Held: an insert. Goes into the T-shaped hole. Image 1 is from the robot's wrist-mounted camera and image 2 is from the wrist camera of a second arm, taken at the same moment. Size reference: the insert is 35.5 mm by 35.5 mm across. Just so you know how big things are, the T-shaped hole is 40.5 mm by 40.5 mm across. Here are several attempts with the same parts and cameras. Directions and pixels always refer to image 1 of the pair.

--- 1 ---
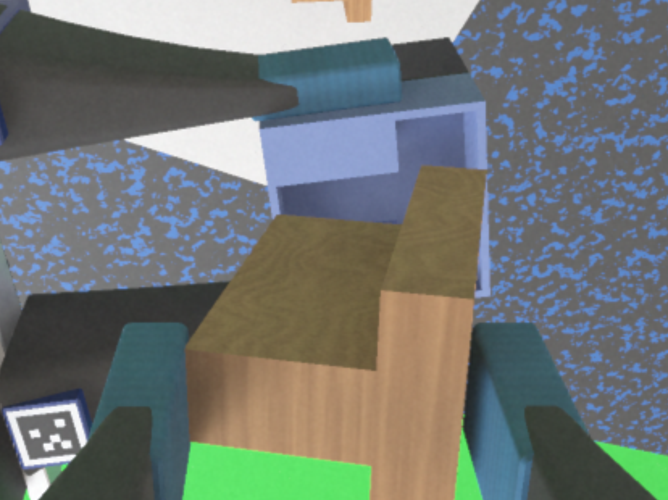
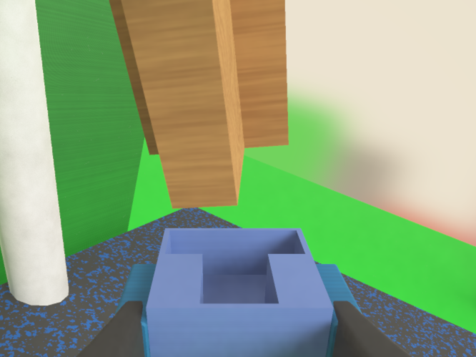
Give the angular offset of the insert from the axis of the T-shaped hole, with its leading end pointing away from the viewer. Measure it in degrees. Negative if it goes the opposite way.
9.1
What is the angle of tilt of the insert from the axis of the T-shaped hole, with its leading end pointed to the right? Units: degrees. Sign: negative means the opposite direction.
11.3
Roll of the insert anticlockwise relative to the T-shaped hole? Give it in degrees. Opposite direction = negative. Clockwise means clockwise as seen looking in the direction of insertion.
-7.2
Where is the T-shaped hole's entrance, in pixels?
(380,216)

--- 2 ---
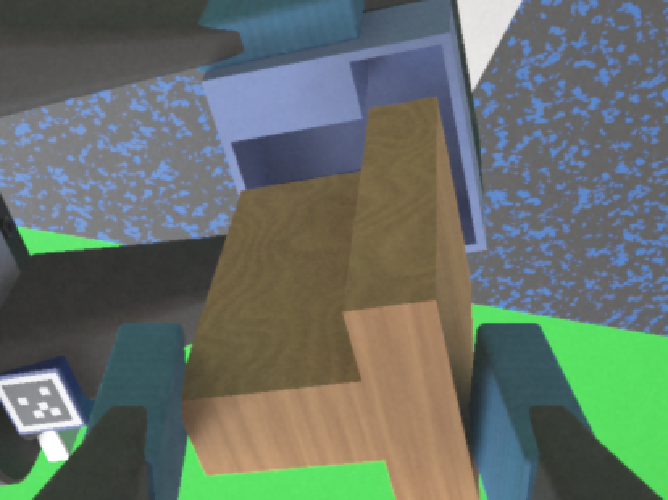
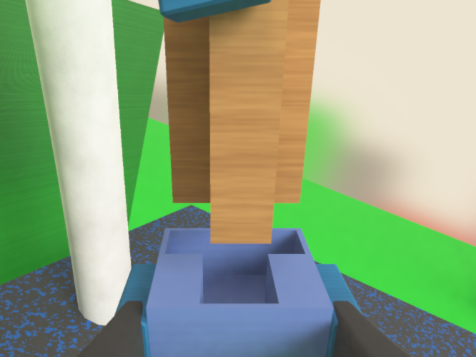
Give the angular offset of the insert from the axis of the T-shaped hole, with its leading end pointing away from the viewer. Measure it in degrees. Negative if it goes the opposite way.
0.0
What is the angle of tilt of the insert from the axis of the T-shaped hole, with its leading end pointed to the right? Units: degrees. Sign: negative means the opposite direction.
-0.1
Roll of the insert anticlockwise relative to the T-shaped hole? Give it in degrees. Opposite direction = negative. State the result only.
0.0
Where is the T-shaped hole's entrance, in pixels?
(349,168)
